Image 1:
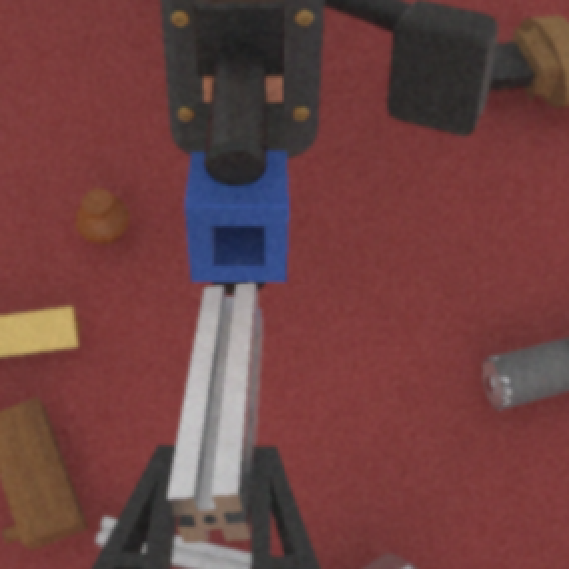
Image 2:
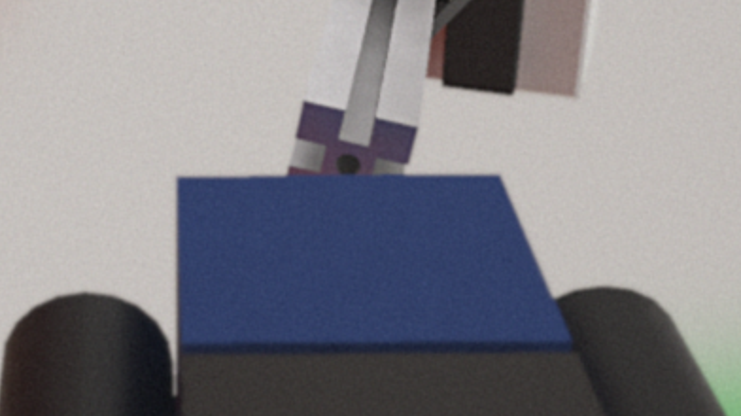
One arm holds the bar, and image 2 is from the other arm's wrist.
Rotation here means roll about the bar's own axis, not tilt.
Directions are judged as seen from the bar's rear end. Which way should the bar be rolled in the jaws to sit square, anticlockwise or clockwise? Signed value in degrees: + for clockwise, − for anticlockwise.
9.5
